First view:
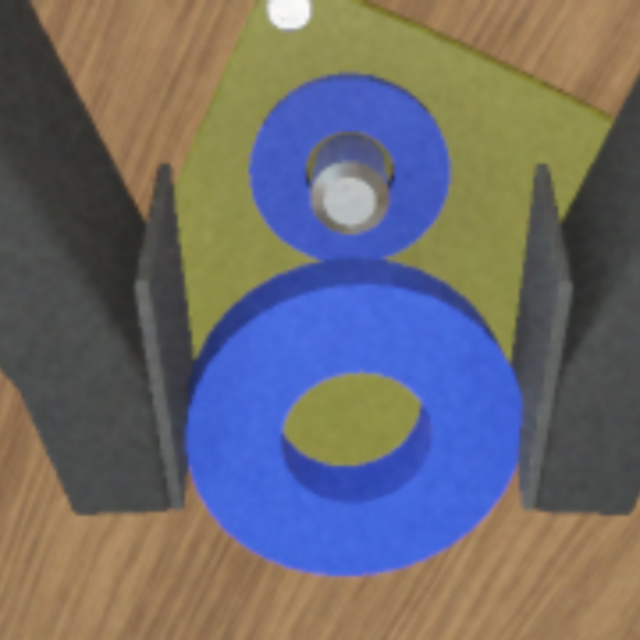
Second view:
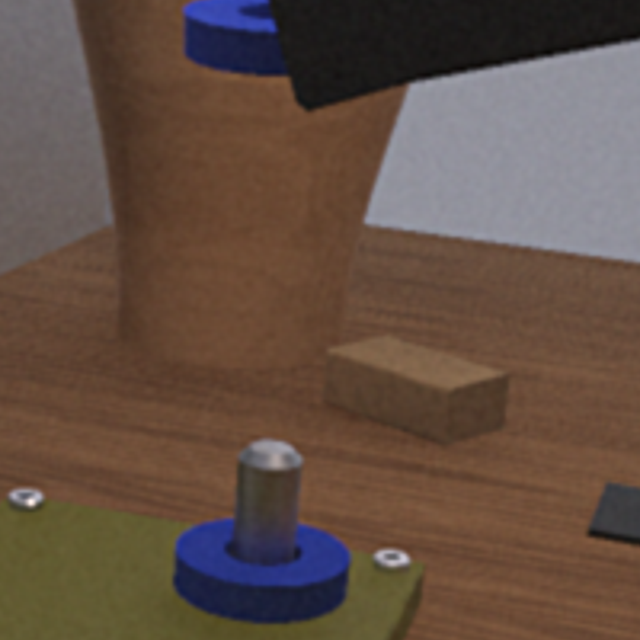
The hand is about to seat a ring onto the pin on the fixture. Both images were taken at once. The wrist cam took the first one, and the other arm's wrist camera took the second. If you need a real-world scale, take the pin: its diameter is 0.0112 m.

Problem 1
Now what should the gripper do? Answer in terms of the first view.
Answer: Swing the ring's back end 5.7 degrees to the left and 4.0 degrees toward the top of the picture, pivoting on its leading end. Move the ring 3.7 mm toward the top of the picture. Then slide it straight on.
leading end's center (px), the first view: (349, 404)
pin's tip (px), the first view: (349, 201)
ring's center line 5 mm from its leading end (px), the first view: (354, 429)
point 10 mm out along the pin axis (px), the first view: (350, 218)
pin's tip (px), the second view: (271, 447)
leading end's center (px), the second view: (279, 55)
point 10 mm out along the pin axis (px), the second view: (275, 391)
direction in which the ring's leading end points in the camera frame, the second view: [-0.04, 0.92, 0.39]
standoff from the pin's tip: 66.6 mm
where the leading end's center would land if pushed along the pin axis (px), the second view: (249, 446)
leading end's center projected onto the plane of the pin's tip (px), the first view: (348, 226)

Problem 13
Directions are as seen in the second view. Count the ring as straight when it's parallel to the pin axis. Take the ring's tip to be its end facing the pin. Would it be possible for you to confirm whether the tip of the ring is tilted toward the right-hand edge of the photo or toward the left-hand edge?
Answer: It is tilted toward the right-hand edge.

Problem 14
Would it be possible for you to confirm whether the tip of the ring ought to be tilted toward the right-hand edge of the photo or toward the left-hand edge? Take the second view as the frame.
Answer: It ought to be tilted toward the left-hand edge.
